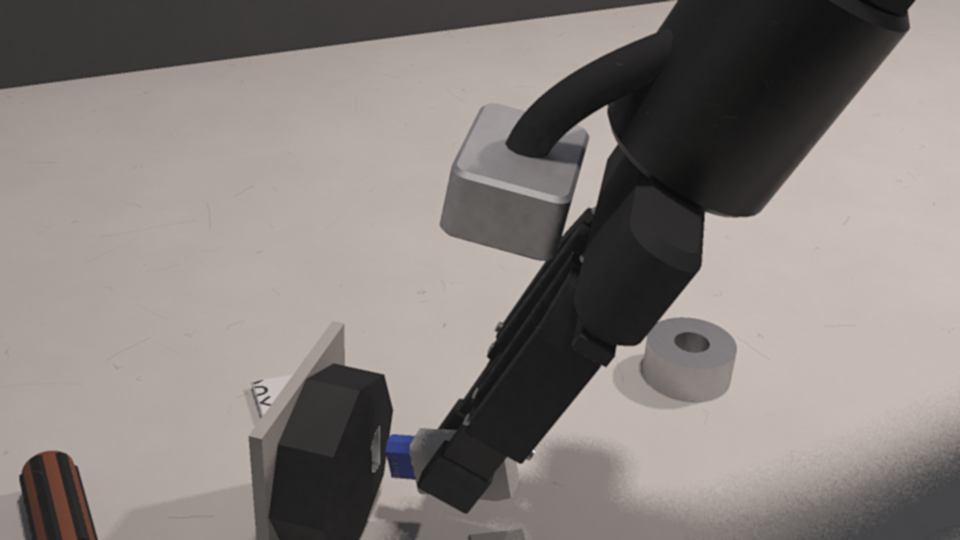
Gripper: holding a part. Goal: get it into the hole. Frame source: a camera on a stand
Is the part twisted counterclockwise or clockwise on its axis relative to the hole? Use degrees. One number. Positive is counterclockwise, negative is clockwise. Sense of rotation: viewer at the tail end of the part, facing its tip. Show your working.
Across its tip, its midline runs from (387,439) to (395,476)
Matched to the hole, that would run from (387,439) to (395,476)
So it's rolled about 0°
Answer: 0
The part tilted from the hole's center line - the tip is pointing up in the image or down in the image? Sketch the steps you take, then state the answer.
Tip at (391,458)
50 mm back along its center line: (508,468)
If it were straight, that would be at (510,486)
The difference has a component of 17.0 px up in the image
At about 2.57 px/mm, that's 17.0 / 2.57 = 6.6 mm
Its tail end leans asin(6.6 / 50) = 8° that way, so its tip points down in the image
Answer: Down
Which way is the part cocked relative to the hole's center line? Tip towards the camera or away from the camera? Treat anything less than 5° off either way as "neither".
Away
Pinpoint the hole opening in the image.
(375,451)
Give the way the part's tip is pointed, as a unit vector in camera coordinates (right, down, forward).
[-0.94, -0.02, 0.33]
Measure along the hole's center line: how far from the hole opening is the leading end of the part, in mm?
6.9 mm
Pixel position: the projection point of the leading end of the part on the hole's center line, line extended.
(391,455)
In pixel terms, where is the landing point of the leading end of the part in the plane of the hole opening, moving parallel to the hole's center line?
(375,454)
